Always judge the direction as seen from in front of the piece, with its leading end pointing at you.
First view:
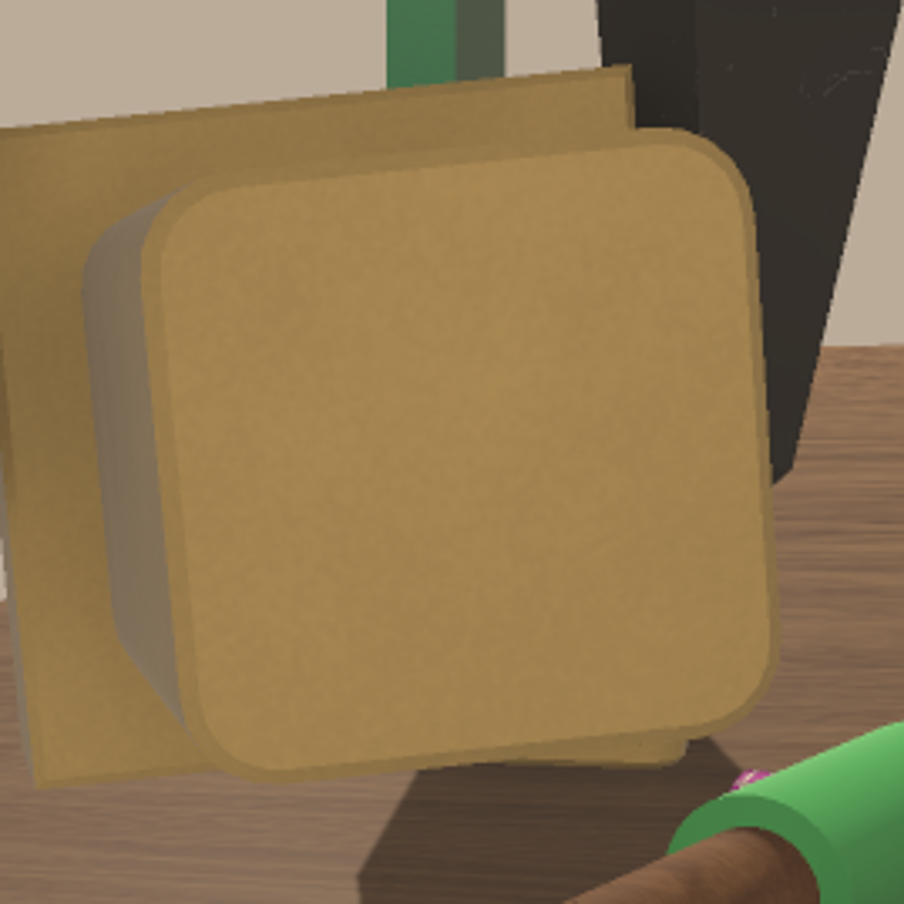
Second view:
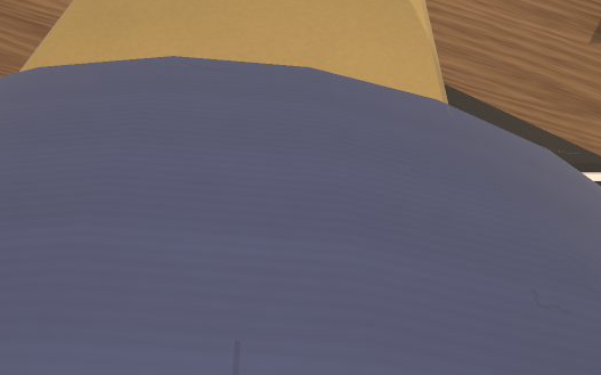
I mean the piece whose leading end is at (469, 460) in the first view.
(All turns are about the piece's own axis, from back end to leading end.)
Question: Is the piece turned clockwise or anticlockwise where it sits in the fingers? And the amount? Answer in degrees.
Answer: 7° anticlockwise
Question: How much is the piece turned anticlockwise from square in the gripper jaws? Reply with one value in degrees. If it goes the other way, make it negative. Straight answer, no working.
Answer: +7
